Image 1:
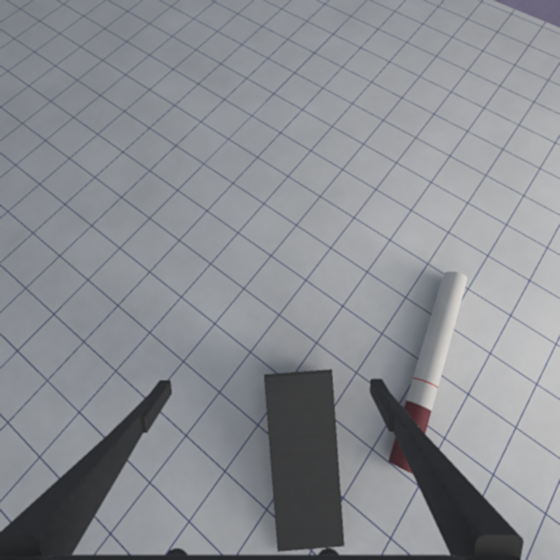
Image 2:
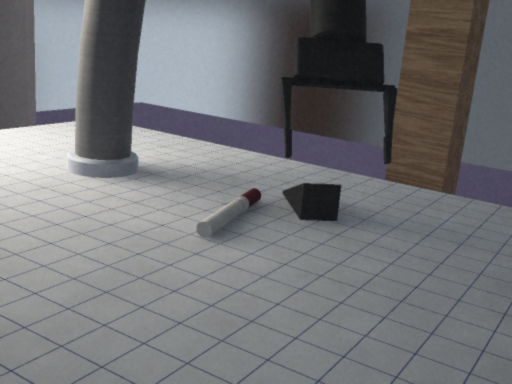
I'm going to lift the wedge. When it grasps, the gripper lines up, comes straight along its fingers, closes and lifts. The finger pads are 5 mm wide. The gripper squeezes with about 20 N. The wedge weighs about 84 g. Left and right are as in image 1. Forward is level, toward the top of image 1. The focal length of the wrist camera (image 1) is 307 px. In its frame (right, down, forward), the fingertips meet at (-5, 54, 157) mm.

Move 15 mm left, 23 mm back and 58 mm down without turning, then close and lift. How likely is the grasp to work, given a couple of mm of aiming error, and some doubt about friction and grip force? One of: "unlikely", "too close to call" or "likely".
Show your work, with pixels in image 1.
Open fingertips: (175, 422) and (327, 421)
Their height above the table: 9 mm
Way in: a finger hits the wedge at (333, 448).
Answer: unlikely

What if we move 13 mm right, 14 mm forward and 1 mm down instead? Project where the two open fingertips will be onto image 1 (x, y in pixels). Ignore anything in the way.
(200, 358) and (391, 356)

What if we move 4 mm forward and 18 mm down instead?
(183, 378) and (360, 377)

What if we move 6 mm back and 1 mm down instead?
(171, 399) and (370, 397)

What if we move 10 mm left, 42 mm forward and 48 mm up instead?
(117, 279) and (365, 276)
